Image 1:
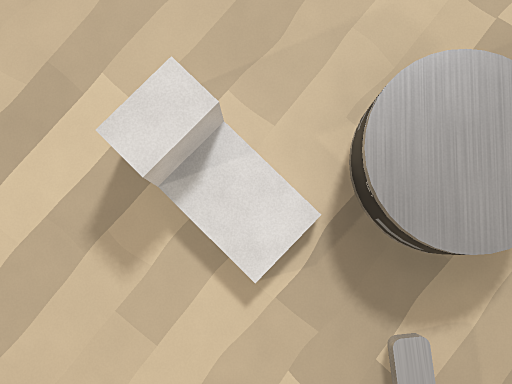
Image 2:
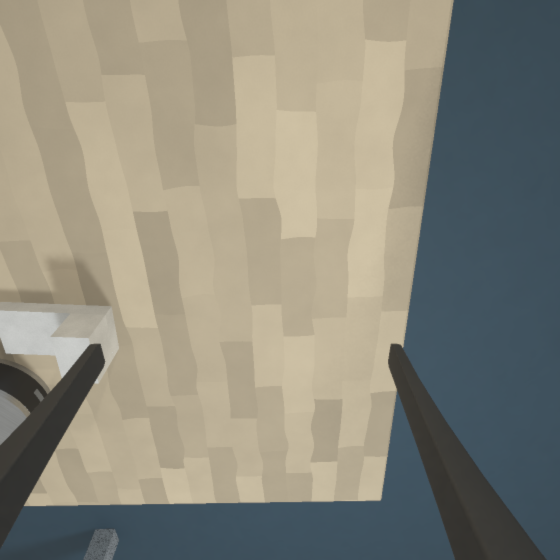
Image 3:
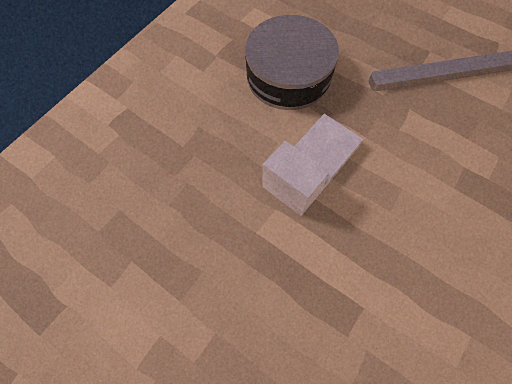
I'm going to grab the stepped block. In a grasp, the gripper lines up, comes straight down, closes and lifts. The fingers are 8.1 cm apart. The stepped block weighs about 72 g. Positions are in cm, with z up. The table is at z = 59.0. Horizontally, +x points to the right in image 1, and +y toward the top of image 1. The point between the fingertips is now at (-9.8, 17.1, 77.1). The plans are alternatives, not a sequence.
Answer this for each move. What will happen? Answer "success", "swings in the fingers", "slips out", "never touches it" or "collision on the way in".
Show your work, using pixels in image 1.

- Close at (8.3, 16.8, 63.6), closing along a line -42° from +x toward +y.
Open fingertips: (77, 40) and (230, 175)
Their height above the table: 4.6 cm
Way in: clear.
Between the pads: nothing. They close 0.3 cm short of it.
Answer: never touches it

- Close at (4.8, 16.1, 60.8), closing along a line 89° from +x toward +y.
Open fingertips: (79, 230) and (88, 50)
Their height above the table: 1.8 cm
Way in: clear.
Between the pads: nothing. They close 0.9 cm to the side of it.
Answer: never touches it

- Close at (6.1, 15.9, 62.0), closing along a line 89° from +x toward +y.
Open fingertips: (102, 236) and (110, 45)
Their height above the table: 3.0 cm
Way in: clear.
The fingers overlap it by 1.3 cm from their tips.
They meet a corner or a slope.
That's too steep for friction to hold.
Answer: slips out
